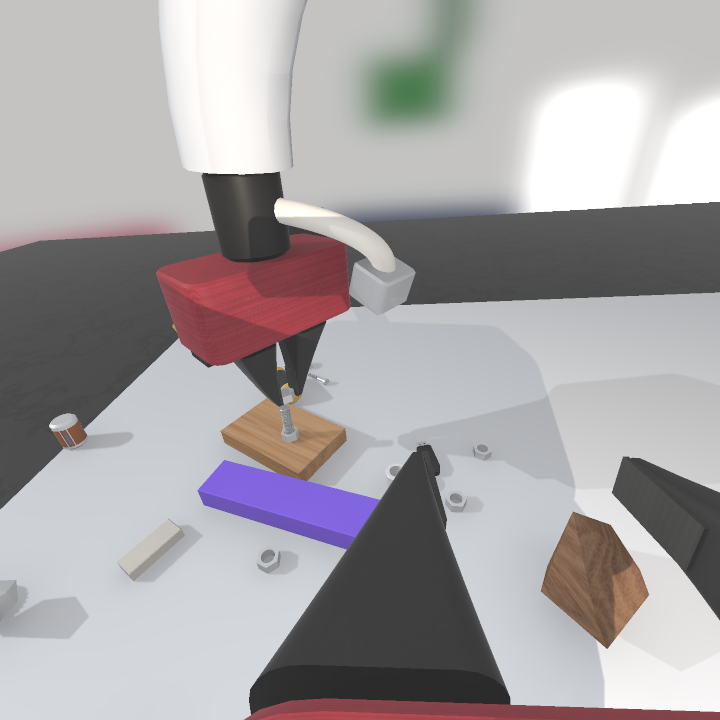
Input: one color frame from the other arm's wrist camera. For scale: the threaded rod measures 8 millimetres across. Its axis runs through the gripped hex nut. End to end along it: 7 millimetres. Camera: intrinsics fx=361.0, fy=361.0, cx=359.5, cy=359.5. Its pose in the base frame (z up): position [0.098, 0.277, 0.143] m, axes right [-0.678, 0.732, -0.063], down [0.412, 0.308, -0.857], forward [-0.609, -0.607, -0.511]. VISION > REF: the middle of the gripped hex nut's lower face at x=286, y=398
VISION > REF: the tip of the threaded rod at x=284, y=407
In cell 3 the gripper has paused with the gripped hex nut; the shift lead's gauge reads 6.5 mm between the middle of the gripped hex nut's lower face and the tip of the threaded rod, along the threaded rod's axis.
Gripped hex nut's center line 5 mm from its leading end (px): x=285, y=393
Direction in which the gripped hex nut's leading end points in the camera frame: [0.11, 0.85, 0.52]
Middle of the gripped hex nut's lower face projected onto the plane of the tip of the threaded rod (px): x=287, y=405
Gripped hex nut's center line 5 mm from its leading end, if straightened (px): x=285, y=393
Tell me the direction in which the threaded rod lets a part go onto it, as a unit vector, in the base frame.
[0.00, 0.00, -1.00]
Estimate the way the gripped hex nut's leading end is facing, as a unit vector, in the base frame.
[-0.04, 0.03, -1.00]
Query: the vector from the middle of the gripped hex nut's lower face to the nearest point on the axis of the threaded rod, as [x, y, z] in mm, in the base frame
[3.6, 0.3, 0.0]
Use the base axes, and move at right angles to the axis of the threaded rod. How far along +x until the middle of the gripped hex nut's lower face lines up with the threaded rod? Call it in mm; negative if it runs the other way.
4
